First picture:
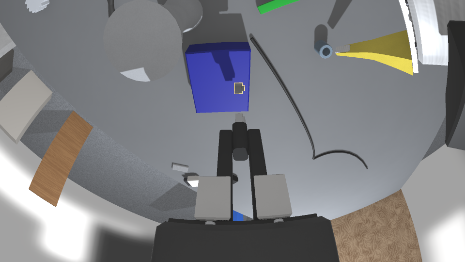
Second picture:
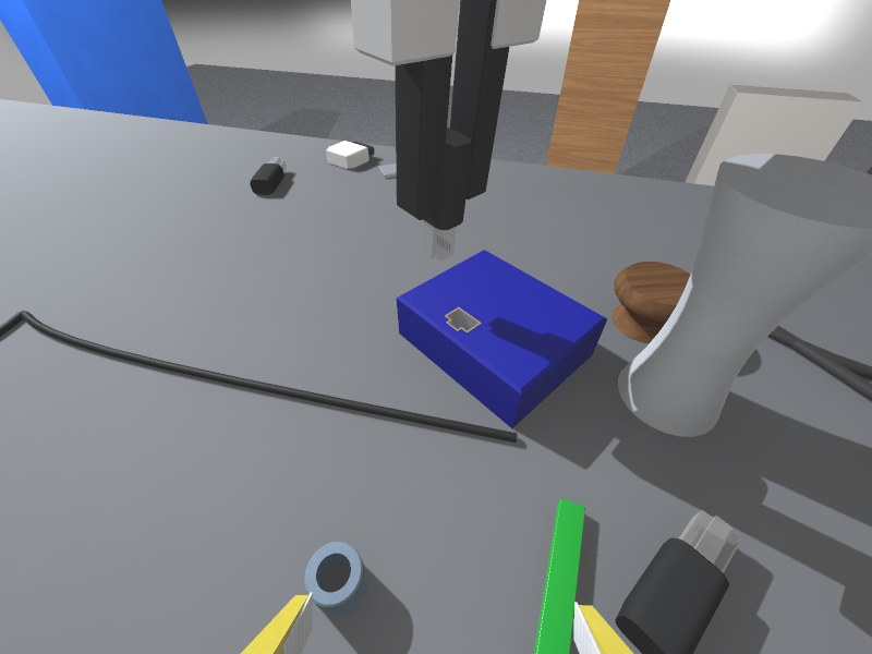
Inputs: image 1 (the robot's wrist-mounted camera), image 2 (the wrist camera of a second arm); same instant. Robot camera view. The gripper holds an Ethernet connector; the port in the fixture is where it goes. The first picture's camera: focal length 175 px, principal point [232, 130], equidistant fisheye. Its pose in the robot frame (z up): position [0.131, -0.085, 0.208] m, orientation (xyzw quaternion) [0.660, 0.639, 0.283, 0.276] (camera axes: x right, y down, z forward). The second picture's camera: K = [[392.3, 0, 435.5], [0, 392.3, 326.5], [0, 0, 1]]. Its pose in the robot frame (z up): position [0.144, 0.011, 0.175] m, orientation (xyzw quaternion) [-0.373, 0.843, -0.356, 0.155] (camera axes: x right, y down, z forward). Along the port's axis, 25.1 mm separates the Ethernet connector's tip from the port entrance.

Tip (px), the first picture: [238, 118]
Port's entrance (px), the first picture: [238, 88]
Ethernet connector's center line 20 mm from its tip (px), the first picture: [239, 132]
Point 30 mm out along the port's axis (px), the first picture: [239, 107]
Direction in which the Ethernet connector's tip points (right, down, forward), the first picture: [0.00, -0.68, 0.74]
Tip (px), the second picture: [437, 251]
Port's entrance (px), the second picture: [462, 319]
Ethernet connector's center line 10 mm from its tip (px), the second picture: [438, 229]
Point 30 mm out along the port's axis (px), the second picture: [467, 259]
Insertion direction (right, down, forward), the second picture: [0.00, 0.72, 0.70]
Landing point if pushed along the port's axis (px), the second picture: [436, 299]
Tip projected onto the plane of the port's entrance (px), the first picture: [237, 101]

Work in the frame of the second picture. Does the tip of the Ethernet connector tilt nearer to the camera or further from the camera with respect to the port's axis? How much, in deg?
2° further

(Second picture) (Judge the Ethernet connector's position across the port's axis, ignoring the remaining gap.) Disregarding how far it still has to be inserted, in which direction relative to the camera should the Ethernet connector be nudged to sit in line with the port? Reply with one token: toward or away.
toward

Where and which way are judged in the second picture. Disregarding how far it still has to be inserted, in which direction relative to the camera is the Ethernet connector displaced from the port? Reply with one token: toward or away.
away

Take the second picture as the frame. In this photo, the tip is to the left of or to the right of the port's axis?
Left

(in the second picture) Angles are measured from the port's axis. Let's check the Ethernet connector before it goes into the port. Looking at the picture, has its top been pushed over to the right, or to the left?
Right

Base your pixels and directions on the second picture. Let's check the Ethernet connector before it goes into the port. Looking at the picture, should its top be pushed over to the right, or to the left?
Left
